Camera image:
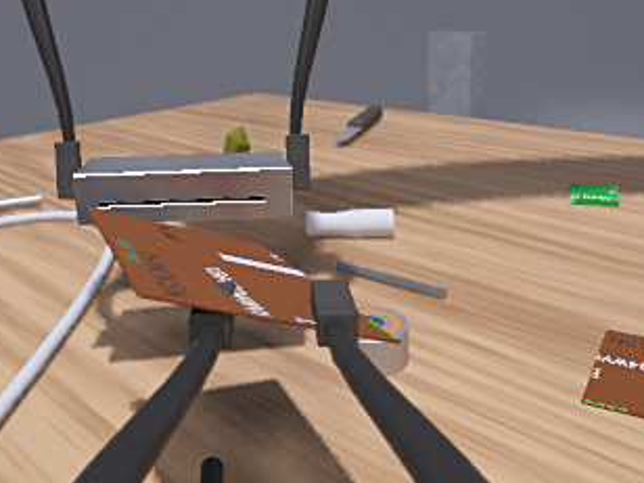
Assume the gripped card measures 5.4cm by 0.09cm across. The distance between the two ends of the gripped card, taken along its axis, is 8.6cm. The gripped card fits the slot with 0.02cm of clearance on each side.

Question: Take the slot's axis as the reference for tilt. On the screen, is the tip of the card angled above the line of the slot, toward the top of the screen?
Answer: No
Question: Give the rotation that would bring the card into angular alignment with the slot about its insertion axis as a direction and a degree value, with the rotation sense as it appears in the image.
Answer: anticlockwise 18.1 deg
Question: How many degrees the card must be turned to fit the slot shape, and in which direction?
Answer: 18.1° counterclockwise
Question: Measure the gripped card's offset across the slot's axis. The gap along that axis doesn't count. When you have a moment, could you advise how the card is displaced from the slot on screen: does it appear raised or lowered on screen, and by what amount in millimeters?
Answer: Lowered, 3 mm
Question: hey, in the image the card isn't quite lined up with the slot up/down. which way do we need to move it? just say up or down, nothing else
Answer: up
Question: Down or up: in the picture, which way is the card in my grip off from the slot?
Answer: down
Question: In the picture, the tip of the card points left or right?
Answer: left
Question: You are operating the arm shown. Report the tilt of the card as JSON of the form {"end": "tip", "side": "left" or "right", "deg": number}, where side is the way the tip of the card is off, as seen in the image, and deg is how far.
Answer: {"end": "tip", "side": "left", "deg": 14.4}
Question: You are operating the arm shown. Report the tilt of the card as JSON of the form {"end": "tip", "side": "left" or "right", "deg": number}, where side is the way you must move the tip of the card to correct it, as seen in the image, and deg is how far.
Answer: {"end": "tip", "side": "right", "deg": 14.4}
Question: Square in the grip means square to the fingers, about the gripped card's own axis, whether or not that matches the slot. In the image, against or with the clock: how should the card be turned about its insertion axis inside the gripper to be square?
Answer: against the clock
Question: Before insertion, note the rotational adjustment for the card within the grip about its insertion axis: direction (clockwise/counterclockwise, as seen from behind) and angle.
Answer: Counterclockwise, 17.8°
